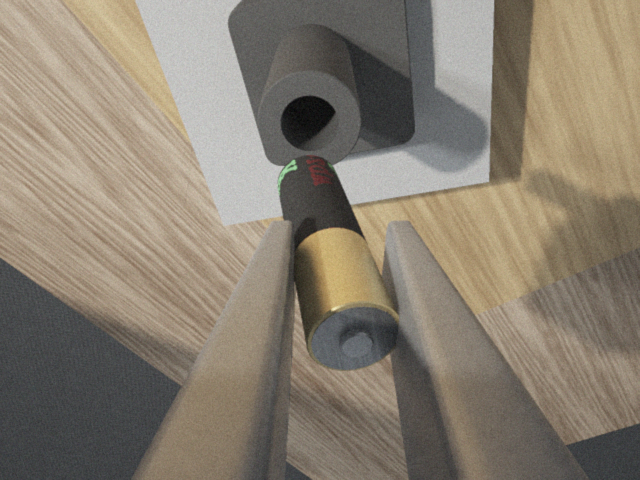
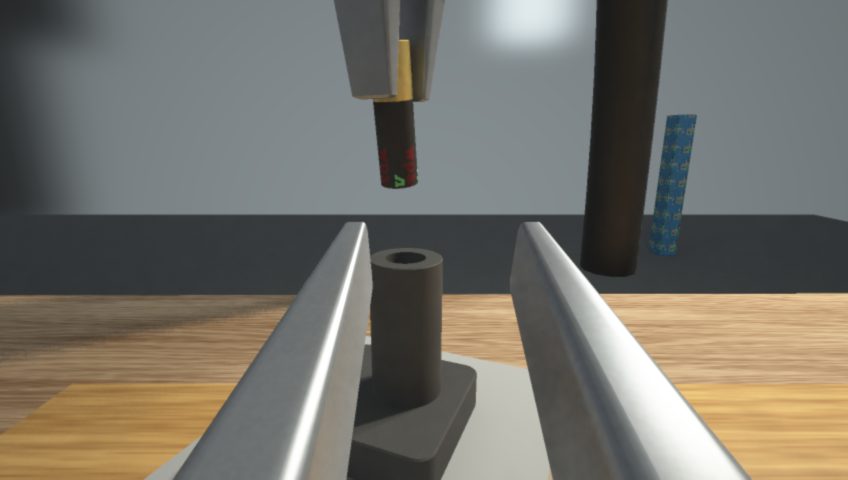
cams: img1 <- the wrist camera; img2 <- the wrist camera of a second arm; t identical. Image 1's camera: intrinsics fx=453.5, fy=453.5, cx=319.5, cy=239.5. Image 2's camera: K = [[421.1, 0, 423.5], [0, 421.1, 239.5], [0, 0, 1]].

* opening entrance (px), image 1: (309, 124)
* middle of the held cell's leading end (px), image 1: (307, 182)
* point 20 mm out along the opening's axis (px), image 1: (308, 155)
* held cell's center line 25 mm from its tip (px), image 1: (325, 242)
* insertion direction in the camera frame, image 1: [0.00, -0.59, 0.80]
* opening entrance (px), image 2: (405, 257)
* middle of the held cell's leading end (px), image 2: (399, 184)
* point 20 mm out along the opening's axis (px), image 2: (405, 208)
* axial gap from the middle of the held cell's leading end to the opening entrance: 29.1 mm
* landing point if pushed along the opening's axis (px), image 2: (400, 256)
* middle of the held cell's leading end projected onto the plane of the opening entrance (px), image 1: (309, 132)
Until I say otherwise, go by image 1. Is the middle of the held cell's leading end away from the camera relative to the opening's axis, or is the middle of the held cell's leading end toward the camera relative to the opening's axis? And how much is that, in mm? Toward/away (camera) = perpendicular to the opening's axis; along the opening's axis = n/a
2.5 mm away
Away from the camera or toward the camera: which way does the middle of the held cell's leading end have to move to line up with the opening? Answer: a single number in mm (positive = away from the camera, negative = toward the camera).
-2.5
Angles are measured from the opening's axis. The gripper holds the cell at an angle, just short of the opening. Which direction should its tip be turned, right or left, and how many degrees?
Right, 9 degrees
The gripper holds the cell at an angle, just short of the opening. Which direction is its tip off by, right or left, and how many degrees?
Left, 9 degrees
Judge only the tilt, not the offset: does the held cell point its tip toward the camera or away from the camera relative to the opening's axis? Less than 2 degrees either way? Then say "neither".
away
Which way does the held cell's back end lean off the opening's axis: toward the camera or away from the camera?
toward
